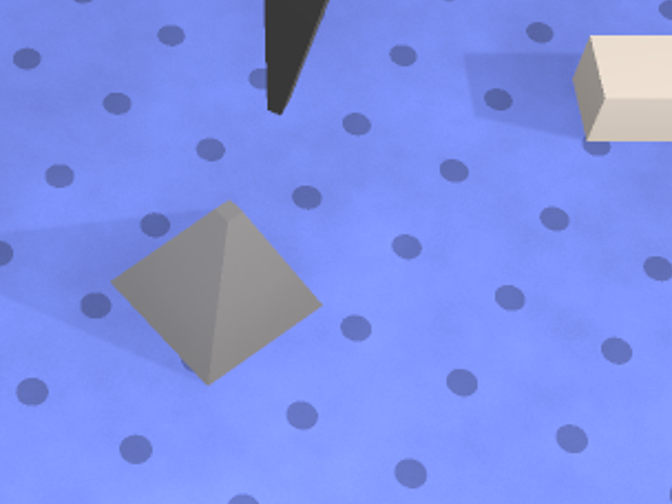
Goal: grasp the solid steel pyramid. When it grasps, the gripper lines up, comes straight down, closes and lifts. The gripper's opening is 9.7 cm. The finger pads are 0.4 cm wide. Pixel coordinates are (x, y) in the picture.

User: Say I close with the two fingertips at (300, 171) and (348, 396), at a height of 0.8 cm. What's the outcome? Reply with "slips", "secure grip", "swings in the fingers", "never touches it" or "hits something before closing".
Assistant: never touches it
